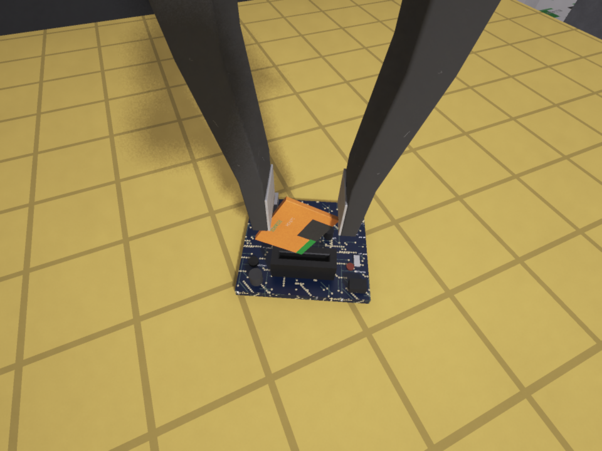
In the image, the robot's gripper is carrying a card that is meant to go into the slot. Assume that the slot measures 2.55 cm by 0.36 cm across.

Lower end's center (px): [278, 245]
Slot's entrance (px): [304, 256]
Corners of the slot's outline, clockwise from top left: [279, 251], [329, 254], [328, 261], [278, 257]
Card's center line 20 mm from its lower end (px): [299, 224]
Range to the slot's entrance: 15.8 cm
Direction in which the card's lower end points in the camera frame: [-0.47, 0.50, 0.73]
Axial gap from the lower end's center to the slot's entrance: 14.9 mm
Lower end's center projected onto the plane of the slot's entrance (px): [279, 260]
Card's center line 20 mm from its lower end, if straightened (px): [277, 220]
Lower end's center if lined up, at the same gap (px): [305, 240]
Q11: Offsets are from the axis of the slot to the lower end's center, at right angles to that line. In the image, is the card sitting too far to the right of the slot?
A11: No
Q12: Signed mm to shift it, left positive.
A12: -12.3 mm
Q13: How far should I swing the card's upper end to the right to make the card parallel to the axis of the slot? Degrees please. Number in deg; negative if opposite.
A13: -27
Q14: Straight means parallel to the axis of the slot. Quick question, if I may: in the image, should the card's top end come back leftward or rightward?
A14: It should come back 27° leftward.
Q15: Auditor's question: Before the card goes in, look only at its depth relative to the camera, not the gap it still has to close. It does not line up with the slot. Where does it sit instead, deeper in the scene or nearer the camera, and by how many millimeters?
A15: Nearer the camera, 2.7 mm
